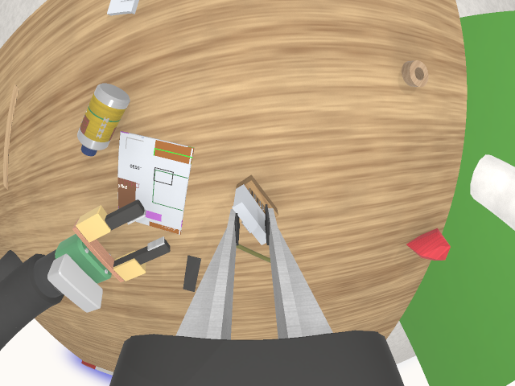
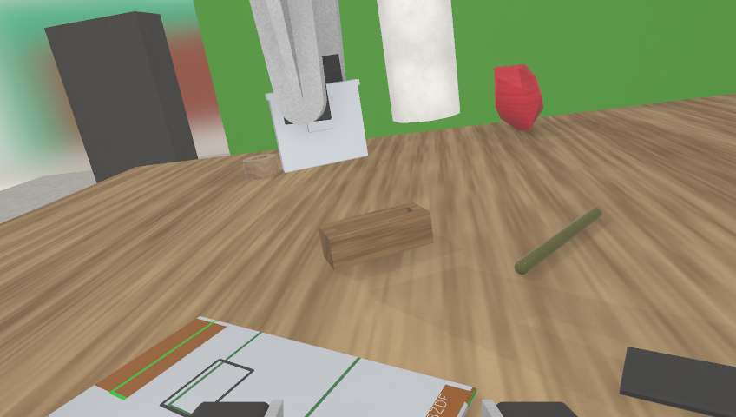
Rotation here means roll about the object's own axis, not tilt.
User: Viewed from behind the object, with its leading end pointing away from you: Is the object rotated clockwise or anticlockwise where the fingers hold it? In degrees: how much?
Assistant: 32 deg anticlockwise
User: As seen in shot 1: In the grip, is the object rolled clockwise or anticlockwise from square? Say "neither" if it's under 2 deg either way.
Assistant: anticlockwise
